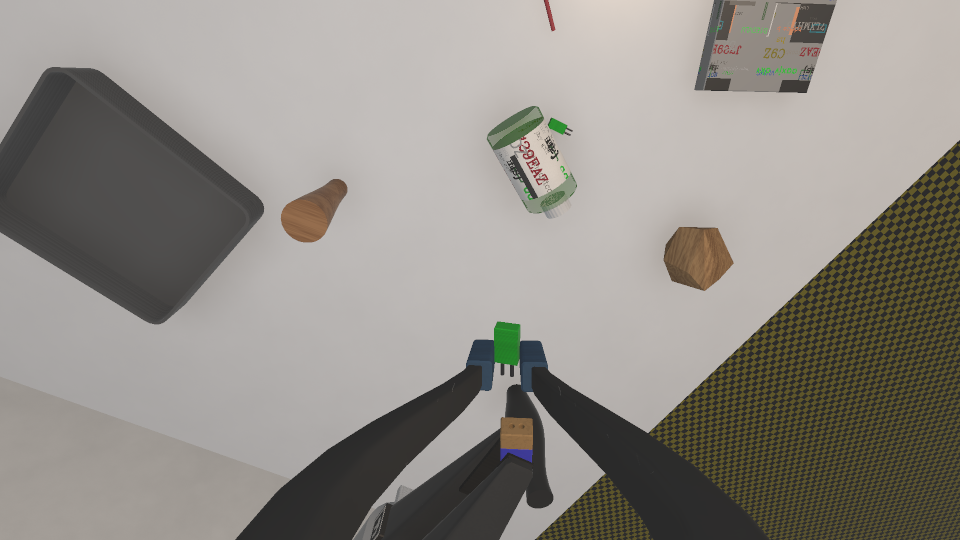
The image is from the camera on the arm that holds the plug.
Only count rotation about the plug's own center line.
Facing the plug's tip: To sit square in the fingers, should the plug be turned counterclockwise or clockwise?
clockwise
